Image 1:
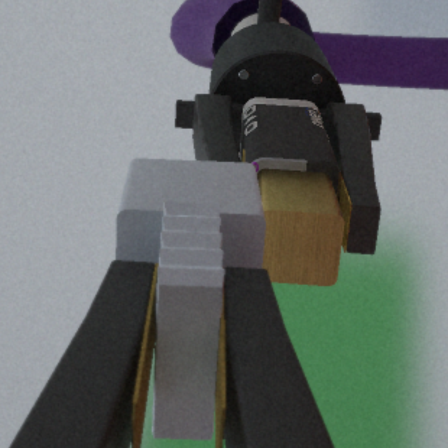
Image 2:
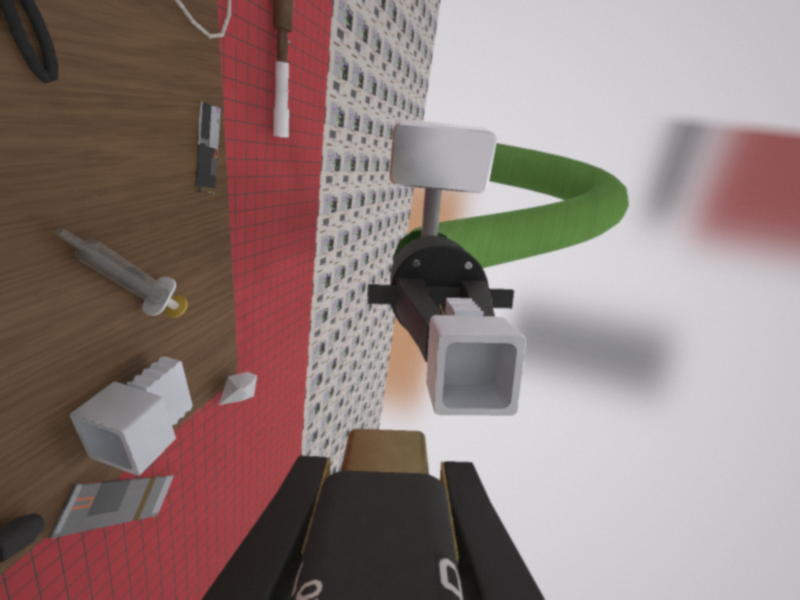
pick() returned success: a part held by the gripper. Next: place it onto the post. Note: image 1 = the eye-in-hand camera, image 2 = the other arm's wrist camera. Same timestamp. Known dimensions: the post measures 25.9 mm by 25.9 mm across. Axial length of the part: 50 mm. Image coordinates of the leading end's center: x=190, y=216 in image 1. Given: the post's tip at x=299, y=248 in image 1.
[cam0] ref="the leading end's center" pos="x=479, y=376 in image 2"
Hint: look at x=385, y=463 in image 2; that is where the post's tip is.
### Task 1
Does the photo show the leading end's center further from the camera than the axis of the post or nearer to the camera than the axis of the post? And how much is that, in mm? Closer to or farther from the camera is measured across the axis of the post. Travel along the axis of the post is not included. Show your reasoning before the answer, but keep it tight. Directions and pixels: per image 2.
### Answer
Image 2: leading end at x=479, y=376, post at x=385, y=463
Image 1: leading end at x=190, y=216, post at x=299, y=248
Let g be the gap along the axis, d the offset away from image 2's camera, and s the offset to the right in image 2
s ≈ 37.8 mm
In image 2 it looks 32.6 mm out along the axis: 0.58 g - 0.8 d + 0.18 s = 32.6
In image 1 it looks -11.9 mm out along the axis: 0.57 g + 0.74 d - 0.35 s = -11.9
Solving: g = 22.8 mm, d = -15.7 mm
Final answer: nearer, 15.7 mm
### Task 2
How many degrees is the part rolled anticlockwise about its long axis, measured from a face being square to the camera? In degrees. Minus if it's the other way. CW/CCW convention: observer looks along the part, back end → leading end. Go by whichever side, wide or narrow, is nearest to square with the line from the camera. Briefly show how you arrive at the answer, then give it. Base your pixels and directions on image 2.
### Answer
Across its leading end, its midline runs from x=435, y=375 to x=522, y=377
Square to the camera, that would run from x=440, y=397 to x=518, y=355
So it's rolled about 32° anticlockwise
Final answer: 32
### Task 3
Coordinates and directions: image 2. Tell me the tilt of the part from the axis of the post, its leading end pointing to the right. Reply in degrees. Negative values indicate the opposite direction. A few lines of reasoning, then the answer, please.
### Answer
Leading end at x=479, y=376
50 mm back along its center line: x=455, y=334
If it were straight, that would be at x=460, y=334
The difference has a component of 5.4 px to the left
At about 2.02 px/mm, that's 5.4 / 2.02 = 2.7 mm
Its back end leans asin(2.7 / 50) = 3° that way, so its leading end points to the right
Final answer: 3
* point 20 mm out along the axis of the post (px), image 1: x=307, y=291
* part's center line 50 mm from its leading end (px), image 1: x=186, y=363
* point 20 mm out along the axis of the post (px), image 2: x=387, y=431
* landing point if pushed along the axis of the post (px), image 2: x=492, y=405
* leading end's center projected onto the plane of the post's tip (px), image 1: x=195, y=174
